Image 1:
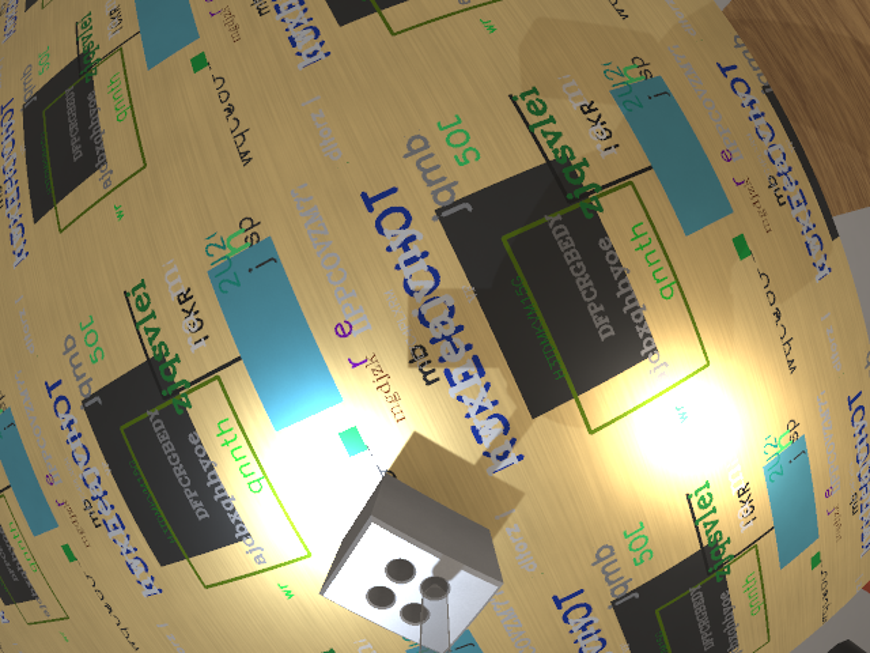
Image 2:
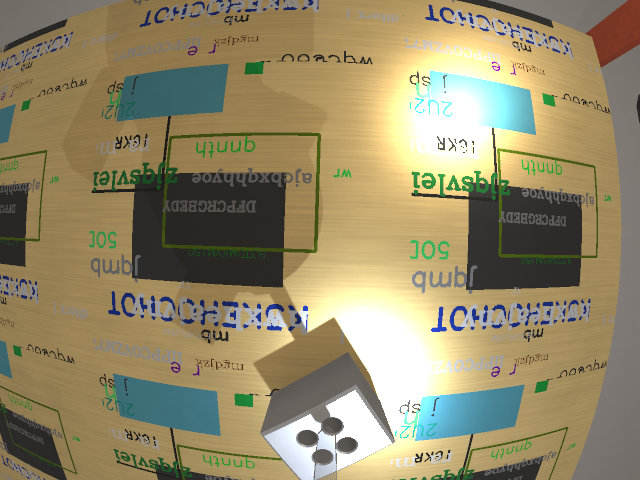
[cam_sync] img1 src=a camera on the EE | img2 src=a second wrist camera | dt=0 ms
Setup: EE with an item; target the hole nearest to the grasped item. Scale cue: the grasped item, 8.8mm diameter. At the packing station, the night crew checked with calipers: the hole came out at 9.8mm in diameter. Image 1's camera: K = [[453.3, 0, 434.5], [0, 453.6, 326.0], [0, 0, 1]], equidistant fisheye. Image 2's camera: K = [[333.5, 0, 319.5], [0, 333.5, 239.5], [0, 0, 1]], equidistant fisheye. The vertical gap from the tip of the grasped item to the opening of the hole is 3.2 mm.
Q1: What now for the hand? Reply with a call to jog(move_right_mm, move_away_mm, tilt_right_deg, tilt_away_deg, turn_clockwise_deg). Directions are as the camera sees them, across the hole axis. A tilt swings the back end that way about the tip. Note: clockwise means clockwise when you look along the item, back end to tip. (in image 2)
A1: jog(2.6, 1.4, 2, 1, 0)
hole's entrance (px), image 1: x=434, y=588
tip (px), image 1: x=434, y=586
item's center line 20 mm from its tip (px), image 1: x=434, y=616
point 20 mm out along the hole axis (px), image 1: x=434, y=620
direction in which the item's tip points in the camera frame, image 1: [0.00, 0.04, 1.00]
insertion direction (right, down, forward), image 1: [0.00, 0.00, 1.00]
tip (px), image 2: x=327, y=427
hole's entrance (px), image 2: x=332, y=426
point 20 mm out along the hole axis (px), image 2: x=333, y=449
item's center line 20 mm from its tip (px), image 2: x=326, y=450
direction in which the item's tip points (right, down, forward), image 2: [0.03, 0.02, 1.00]
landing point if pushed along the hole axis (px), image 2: x=326, y=424
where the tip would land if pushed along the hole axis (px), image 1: x=434, y=582
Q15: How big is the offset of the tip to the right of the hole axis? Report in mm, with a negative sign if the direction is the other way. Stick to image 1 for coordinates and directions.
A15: 0.0
